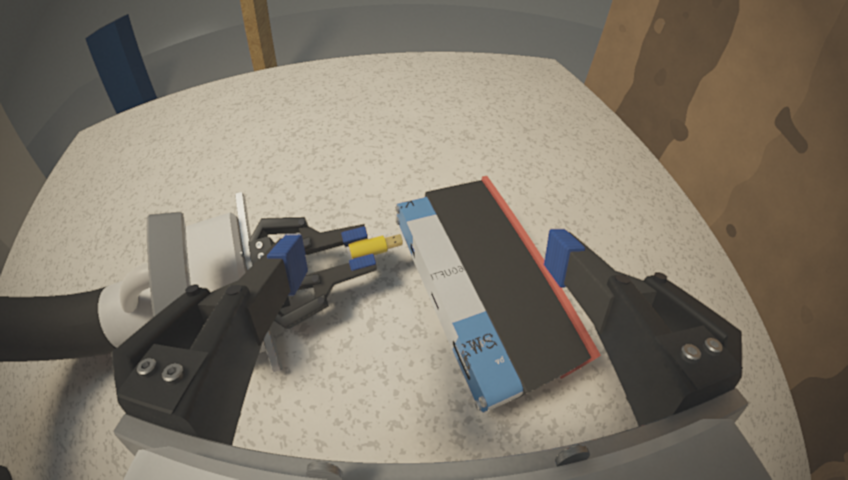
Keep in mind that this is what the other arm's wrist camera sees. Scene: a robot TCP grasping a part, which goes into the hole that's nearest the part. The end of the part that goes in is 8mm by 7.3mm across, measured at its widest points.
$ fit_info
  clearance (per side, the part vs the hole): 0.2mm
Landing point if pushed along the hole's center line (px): [406, 237]
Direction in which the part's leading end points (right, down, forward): [0.93, -0.25, 0.27]
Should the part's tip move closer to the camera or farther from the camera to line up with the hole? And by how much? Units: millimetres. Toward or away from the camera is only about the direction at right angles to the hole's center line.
Unclear from this view: somewhere between 19.0 mm closer and 6.0 mm closer. A closer look or another angle would help.
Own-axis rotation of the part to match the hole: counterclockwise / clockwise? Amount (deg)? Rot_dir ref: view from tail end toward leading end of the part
Hard to tell from this view: somewhere between 0.0° and 42.0° counterclockwise. I'd look again from closer, or from another side.
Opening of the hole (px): [412, 249]
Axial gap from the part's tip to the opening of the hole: 4.0 mm
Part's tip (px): [401, 239]
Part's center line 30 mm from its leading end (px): [361, 249]
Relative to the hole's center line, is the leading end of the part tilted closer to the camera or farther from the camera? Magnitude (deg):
0.0°
